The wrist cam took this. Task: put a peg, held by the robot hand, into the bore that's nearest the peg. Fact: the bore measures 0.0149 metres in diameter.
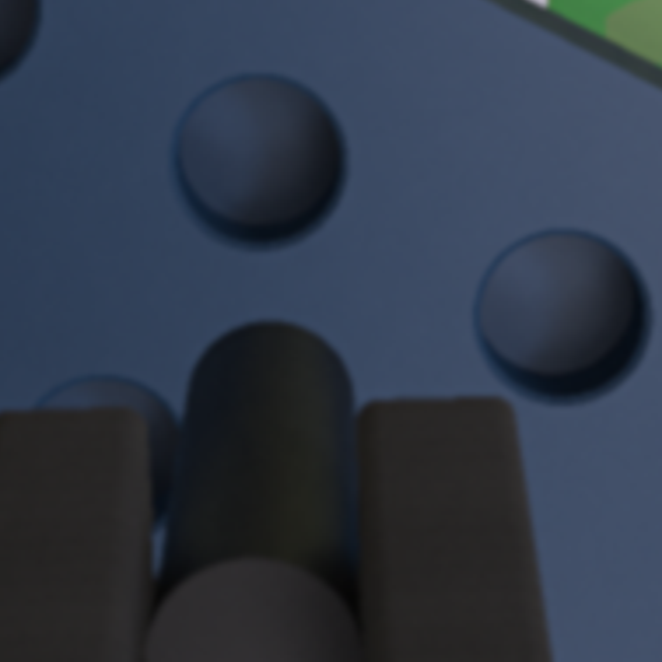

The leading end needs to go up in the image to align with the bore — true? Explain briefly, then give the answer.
Leading end at (270, 402), bore at (258, 162)
Gap along the axis ≈ 47.7 mm
Pushed straight in, it lands at (277, 254)
Its miss has a component of 92.3 px down in the image
Scale that way ≈ 11.06 px/mm
Offset = 92.3 / 11.06 = 8.3 mm
=> yes
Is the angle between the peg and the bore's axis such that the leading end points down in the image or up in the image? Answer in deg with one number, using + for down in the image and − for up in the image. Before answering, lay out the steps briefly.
Leading end at (270, 402)
30 mm back along its center line: (259, 573)
If it were straight, that would be at (263, 541)
The difference has a component of 32.4 px down in the image
At about 16.42 px/mm, that's 32.4 / 16.42 = 2.0 mm
Its rear end leans asin(2.0 / 30) = 4° that way, so its leading end points up in the image
=> -4
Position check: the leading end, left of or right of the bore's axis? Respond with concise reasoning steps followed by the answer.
Leading end at (270, 402), bore at (258, 162)
Gap along the axis ≈ 47.7 mm
Pushed straight in, it lands at (277, 254)
Its miss has a component of 18.7 px right
Scale that way ≈ 11.18 px/mm
Offset = 18.7 / 11.18 = 1.7 mm
=> right
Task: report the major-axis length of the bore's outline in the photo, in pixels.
166 px
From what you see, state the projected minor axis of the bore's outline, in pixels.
163 px
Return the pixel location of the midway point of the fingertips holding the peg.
(257, 582)
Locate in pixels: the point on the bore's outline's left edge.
(175, 162)
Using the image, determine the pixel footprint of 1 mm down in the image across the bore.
11.1
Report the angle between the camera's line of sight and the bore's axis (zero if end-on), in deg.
11 degrees
